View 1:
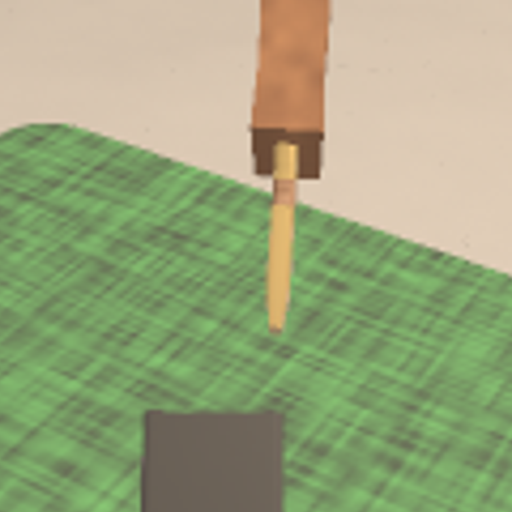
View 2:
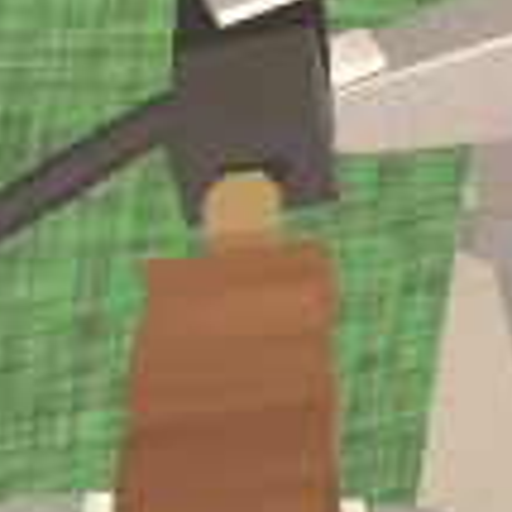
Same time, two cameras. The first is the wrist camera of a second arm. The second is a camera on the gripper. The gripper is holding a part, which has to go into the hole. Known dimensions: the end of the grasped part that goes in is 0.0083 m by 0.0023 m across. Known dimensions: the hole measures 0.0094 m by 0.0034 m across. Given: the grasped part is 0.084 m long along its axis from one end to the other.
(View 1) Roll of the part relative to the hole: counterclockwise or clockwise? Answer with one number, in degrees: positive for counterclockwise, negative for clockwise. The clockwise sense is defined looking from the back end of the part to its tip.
-3

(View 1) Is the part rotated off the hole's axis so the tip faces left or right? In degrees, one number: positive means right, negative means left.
-4

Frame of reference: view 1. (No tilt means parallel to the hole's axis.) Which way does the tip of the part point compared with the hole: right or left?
Left

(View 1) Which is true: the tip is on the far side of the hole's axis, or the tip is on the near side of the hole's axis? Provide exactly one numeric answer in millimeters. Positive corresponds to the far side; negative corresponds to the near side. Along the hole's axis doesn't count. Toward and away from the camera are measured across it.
0

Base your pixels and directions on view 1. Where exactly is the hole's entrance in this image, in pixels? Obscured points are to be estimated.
(213, 420)

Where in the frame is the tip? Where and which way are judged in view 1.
(275, 330)

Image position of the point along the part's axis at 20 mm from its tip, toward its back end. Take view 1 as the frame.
(288, 135)

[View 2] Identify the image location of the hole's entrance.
(251, 173)

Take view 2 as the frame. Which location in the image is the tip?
(243, 177)

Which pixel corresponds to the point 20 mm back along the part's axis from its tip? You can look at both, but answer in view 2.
(238, 290)

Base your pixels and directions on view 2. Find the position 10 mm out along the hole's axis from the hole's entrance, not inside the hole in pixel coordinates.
(251, 228)

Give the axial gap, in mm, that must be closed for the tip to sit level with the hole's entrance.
9 mm

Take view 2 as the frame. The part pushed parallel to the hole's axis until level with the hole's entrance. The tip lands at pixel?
(244, 132)

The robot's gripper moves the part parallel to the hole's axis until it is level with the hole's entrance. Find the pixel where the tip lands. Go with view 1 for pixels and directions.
(275, 420)

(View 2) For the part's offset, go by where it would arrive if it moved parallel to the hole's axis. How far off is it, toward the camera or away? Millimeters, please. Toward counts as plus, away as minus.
+6 mm

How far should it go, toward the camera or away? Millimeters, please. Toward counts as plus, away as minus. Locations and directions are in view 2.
-6 mm

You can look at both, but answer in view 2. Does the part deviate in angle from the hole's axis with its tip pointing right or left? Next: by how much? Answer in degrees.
1 degree right
